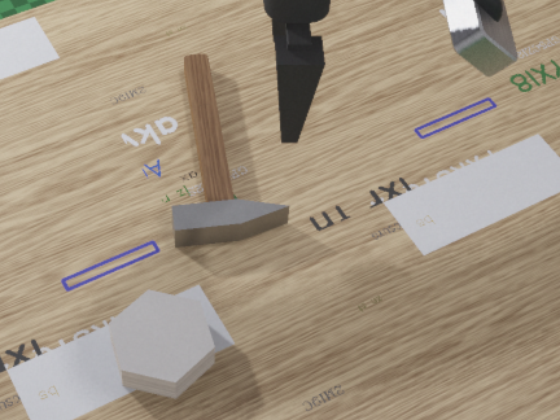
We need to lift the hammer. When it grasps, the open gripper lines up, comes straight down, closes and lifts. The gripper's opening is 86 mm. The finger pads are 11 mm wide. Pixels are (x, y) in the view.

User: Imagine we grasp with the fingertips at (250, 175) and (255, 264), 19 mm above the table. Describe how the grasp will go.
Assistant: It's held firmly, and lifts cleanly.
